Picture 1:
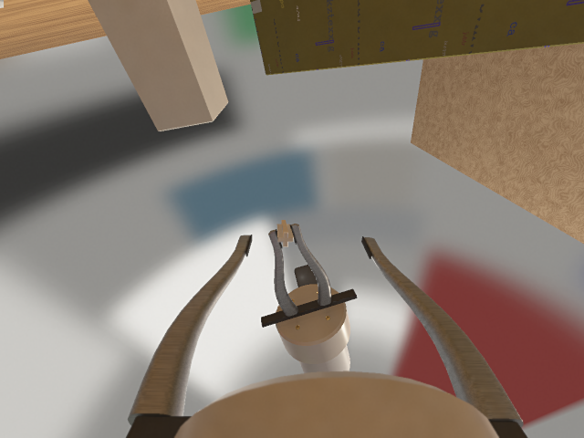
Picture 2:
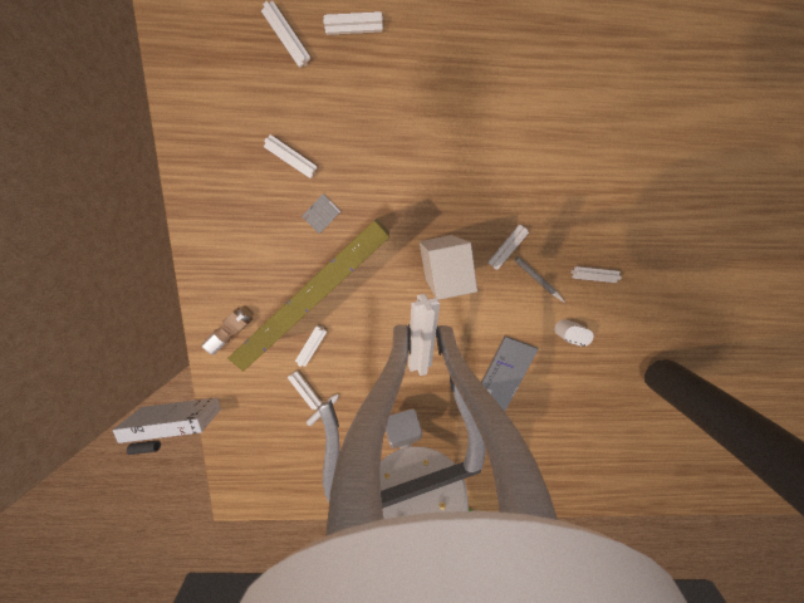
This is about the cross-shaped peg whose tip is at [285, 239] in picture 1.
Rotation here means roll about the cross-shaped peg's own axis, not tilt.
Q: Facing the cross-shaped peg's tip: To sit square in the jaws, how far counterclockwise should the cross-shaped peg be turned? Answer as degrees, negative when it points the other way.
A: +17.5
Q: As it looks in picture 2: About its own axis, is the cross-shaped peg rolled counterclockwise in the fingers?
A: yes
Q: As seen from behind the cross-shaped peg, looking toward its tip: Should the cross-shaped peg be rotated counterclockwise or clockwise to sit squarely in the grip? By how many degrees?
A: 17.5° clockwise
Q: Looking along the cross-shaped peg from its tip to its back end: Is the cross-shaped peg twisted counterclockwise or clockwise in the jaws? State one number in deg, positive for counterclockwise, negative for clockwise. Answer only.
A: -17.5
